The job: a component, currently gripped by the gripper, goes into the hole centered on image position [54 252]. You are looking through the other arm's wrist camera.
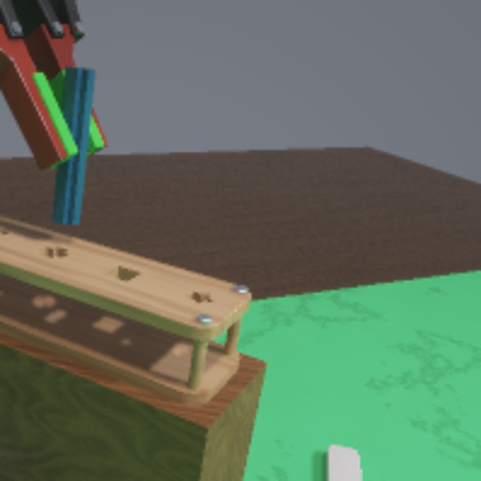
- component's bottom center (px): [65, 221]
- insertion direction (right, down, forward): [-0.06, 0.86, 0.50]
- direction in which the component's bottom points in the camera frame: [-0.14, 0.90, 0.42]
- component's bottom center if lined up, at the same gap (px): [54, 229]
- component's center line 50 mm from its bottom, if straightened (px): [67, 100]
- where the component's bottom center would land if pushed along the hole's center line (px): [65, 243]
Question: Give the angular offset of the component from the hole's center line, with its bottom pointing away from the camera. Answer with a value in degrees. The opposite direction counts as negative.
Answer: -4
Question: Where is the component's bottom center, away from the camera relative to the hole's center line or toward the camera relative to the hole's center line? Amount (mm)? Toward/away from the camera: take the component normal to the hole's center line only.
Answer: Unclear from this view: probably between 6 mm away and 18 mm away. A closer look or another angle would help.
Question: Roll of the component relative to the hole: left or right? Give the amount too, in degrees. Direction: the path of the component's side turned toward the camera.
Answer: Hard to tell from this view: somewhere between 32° left and 12° right. I'd look again from closer, or from another side.
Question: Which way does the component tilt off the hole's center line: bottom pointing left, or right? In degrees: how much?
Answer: left, 5°
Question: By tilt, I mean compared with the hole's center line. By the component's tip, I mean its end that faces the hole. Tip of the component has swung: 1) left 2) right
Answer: 1
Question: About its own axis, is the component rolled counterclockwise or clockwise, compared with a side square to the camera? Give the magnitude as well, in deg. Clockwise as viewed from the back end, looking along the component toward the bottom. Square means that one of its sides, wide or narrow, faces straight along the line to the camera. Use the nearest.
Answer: Unclear from this view: somewhere between 72° clockwise and 28° clockwise. I'd look again from closer, or from another side.
